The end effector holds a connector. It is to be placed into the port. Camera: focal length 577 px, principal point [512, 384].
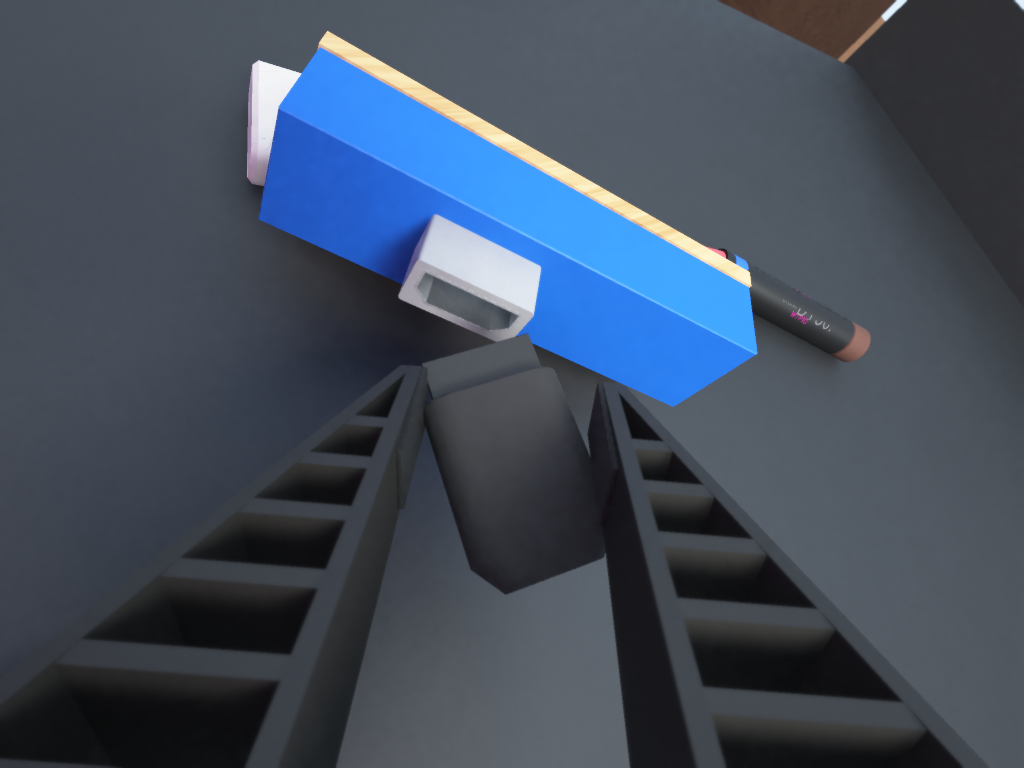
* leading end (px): [475, 356]
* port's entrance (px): [465, 305]
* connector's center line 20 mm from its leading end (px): [508, 446]
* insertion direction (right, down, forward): [0.14, -0.81, 0.57]
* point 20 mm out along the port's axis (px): [446, 379]

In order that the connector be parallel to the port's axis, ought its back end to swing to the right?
no

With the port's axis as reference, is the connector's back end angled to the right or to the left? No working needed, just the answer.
right

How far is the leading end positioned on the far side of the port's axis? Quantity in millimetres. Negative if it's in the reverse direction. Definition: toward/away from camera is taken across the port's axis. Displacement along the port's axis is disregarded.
-1.9

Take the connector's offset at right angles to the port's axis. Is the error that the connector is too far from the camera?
No

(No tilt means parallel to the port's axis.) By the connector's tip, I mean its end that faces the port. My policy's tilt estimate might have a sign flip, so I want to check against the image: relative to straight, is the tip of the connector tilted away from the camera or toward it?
The tip is tilted toward the camera.

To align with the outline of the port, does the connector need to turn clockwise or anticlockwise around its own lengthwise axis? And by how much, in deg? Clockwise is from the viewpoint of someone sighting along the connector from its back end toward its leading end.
clockwise, 24°

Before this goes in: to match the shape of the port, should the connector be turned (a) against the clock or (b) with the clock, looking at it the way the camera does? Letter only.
b

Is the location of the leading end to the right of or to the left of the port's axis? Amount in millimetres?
right, 4.5 mm
